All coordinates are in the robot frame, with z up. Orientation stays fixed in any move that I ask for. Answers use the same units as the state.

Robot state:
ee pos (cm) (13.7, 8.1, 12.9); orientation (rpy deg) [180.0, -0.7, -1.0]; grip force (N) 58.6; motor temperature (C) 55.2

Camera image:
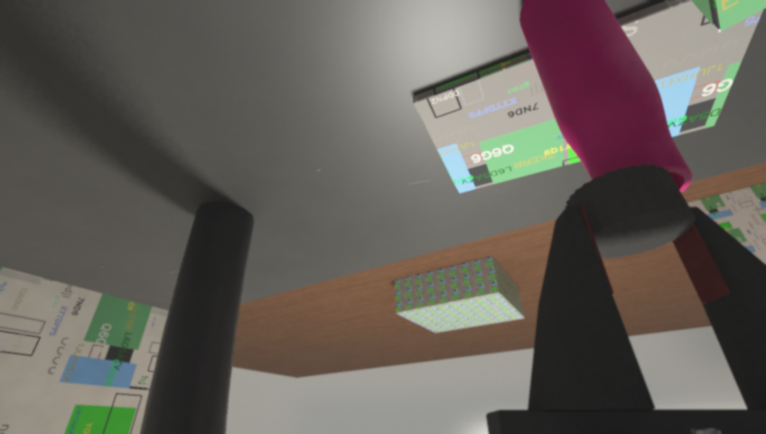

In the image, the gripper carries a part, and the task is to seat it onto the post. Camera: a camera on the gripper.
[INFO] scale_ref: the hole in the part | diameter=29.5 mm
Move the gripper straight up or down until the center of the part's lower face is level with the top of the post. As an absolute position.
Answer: (13.7, 8.1, 12.8)

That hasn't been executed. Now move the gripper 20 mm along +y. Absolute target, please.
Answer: (13.7, 10.1, 12.9)
